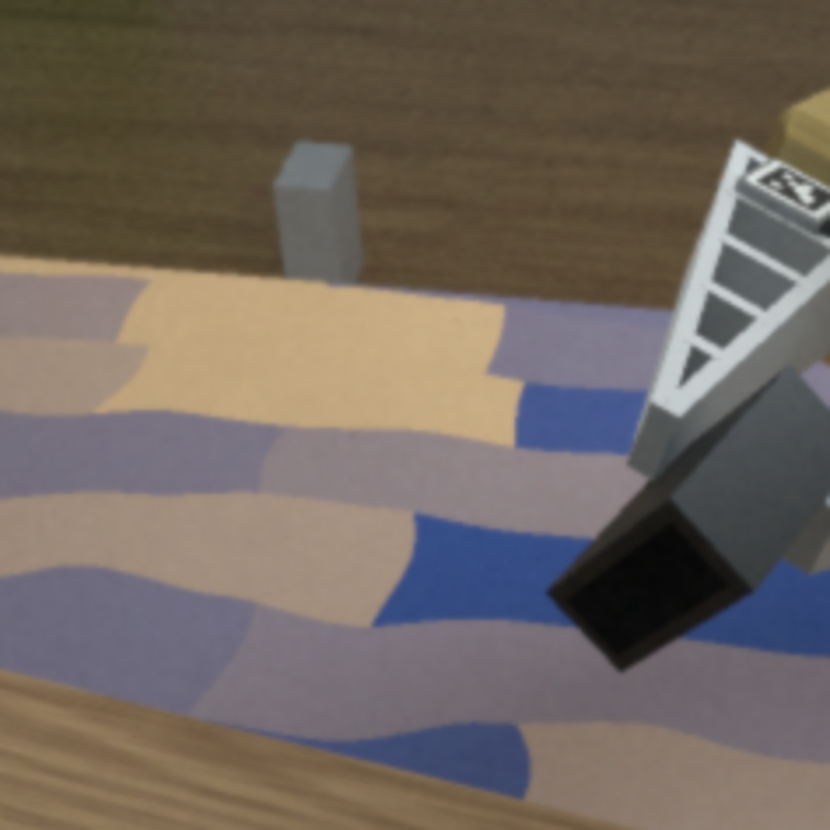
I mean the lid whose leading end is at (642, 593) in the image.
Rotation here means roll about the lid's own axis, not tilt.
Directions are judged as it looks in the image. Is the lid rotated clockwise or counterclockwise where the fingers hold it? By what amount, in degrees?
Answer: clockwise, 24°
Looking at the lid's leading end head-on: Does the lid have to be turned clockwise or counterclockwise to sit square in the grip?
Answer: counterclockwise
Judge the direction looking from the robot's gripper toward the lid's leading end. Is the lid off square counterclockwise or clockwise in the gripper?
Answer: counterclockwise
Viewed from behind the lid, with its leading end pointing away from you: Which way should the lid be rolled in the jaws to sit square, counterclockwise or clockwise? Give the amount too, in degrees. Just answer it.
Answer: clockwise, 24°
